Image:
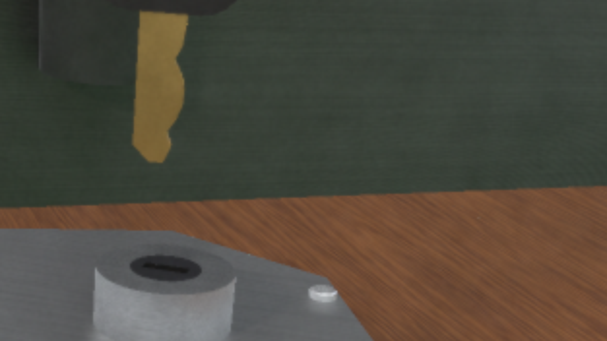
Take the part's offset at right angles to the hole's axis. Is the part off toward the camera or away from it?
toward
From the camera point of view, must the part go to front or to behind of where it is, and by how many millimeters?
To behind, 11.8 mm
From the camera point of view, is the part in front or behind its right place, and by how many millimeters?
In front, 11.8 mm
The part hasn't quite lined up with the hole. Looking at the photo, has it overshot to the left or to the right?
It has overshot to the left.
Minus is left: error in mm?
-3.4 mm
